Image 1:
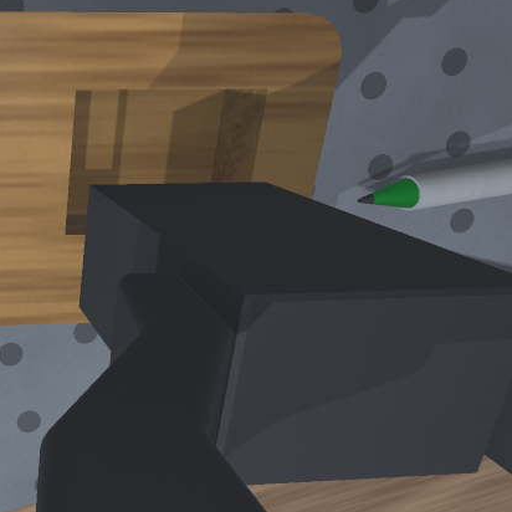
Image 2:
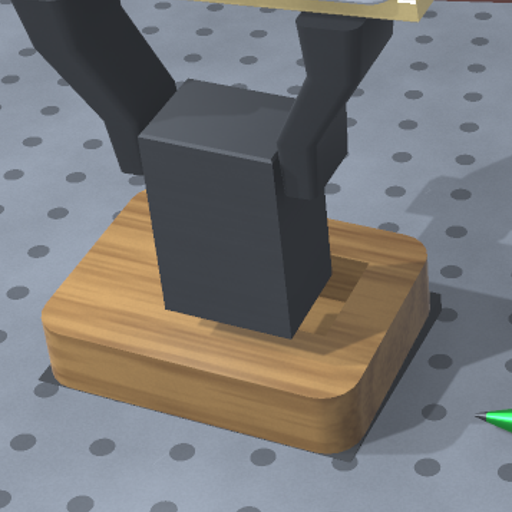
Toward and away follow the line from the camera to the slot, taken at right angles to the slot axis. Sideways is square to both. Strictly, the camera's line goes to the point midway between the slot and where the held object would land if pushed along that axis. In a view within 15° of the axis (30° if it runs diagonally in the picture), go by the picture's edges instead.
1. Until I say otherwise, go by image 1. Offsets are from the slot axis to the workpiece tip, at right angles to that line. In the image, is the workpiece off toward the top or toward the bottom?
Bottom
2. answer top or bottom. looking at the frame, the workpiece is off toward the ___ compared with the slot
bottom
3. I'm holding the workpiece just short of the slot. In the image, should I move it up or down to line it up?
up
